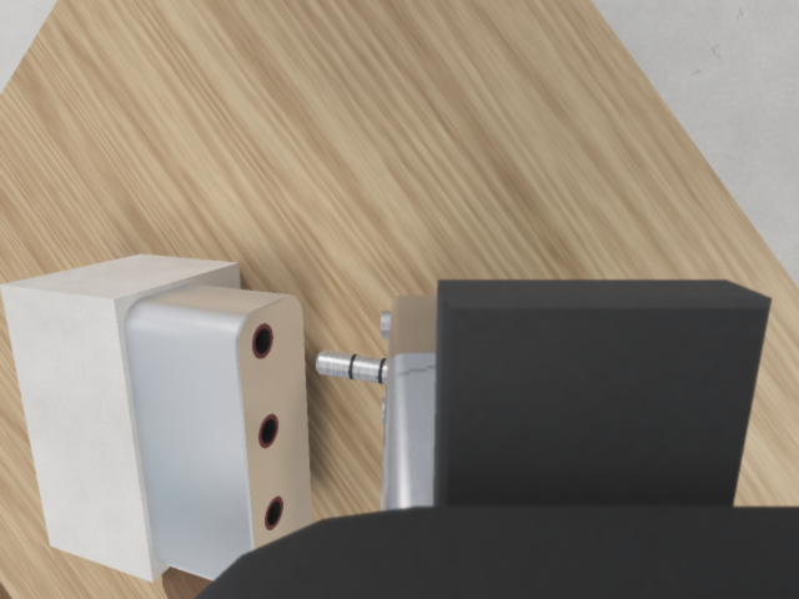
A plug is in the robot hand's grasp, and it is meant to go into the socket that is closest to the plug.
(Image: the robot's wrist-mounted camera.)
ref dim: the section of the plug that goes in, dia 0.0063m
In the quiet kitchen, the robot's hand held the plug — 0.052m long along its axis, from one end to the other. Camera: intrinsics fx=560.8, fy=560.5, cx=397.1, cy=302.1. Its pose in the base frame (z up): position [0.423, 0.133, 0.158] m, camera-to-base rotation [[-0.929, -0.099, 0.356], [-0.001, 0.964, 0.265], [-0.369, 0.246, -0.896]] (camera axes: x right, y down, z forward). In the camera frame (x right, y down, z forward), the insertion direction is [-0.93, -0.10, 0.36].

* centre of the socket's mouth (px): [262, 341]
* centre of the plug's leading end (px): [319, 361]
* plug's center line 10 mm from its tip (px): [356, 367]
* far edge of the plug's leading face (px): [321, 361]
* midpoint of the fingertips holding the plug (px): [449, 373]
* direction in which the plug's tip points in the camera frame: [-0.97, -0.12, 0.22]
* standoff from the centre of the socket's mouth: 0.0174 m
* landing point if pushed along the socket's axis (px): [261, 352]
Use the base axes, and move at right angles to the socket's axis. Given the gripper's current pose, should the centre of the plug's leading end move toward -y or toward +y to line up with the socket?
-y
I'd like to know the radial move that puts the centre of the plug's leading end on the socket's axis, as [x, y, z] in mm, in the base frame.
[0.0, -2.9, -1.0]
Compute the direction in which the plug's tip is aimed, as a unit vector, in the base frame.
[0.99, -0.05, 0.13]
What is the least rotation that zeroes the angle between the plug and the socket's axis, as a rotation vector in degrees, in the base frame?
[0, 8, 3]
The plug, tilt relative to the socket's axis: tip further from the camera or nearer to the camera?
nearer
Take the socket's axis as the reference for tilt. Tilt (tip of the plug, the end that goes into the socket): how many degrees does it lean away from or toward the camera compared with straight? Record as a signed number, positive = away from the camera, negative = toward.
-8°
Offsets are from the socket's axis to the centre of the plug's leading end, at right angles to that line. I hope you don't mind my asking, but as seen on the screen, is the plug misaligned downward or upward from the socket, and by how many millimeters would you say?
Downward, 3.0 mm
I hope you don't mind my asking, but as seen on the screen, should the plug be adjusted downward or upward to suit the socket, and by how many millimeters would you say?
Upward, 3.0 mm
